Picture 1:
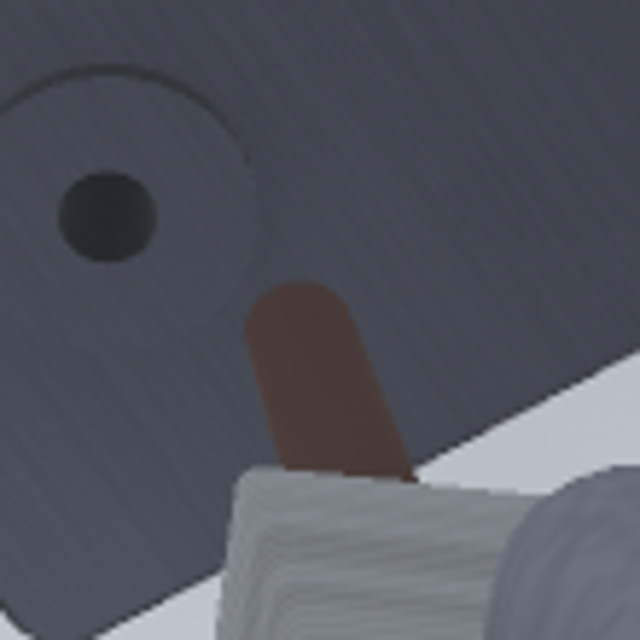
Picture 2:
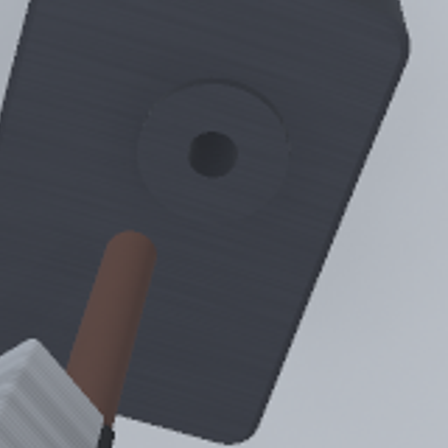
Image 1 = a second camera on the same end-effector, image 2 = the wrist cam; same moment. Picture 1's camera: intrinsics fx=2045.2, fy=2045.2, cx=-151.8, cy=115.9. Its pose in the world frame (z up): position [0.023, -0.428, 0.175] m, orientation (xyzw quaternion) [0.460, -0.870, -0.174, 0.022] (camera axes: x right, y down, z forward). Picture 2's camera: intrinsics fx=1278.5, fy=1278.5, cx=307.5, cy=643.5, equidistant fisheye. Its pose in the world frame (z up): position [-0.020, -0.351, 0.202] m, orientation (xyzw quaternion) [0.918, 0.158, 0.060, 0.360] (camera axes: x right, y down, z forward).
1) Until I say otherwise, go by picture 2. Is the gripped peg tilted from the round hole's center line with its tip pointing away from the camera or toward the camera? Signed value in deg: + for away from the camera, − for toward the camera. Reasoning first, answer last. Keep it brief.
If it were straight, the gripped peg would be seen about 26° from end-on
It's seen about 29° from end-on
Its back end leans 29 - 26 = 3° away from the camera, so its tip points toward the camera
Answer: -3

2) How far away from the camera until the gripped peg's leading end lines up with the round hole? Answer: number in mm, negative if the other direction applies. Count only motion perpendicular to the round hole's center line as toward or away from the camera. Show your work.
Picture 2: tip at (131, 253), round hole at (212, 154)
Picture 1: tip at (298, 331), round hole at (107, 217)
Let g be the gap along the axis, d the offset away from picture 2's camera, and s the offset to the right in picture 2
s ≈ -6.1 mm
In picture 2 it looks 11.8 mm out along the axis: 0.36 g + 0.93 d + 0.05 s = 11.8
In picture 1 it looks 5.6 mm out along the axis: 0.37 g - 0.57 d - 0.74 s = 5.6
Solving: g = 14.4 mm, d = 7.4 mm
Answer: -7.4

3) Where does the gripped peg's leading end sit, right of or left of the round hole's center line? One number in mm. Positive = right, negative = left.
-6.1

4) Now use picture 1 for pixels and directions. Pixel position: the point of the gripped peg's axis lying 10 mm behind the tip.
(328, 419)

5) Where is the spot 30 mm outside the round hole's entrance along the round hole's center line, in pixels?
(105, 472)

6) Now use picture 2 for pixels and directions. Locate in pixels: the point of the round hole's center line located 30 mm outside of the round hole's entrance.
(190, 270)

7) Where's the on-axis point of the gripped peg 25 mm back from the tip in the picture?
(92, 385)

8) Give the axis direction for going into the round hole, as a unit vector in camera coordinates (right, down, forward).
[0.00, -0.68, 0.73]

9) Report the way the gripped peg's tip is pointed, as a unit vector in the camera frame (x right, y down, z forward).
[0.03, -0.71, 0.70]

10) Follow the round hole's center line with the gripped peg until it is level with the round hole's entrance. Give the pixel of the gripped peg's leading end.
(146, 200)

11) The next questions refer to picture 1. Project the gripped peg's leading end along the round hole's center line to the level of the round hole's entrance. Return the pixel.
(277, 224)
